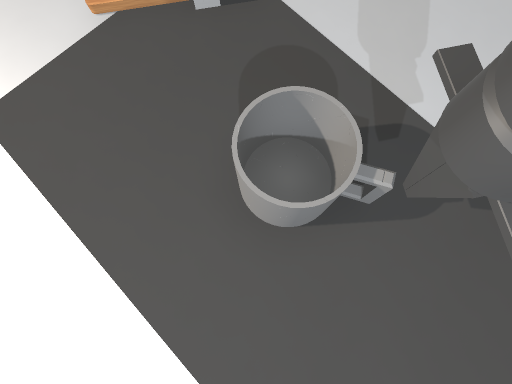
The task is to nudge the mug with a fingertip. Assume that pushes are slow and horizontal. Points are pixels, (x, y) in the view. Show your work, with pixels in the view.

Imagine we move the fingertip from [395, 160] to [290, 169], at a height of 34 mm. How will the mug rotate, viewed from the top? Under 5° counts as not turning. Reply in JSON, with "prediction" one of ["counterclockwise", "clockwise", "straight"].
Center of mass: [297, 169]
Looking along the push, its line passes 1 mm right of the center of mass.
That leaves almost no lever to turn it.
Answer: {"prediction": "straight"}
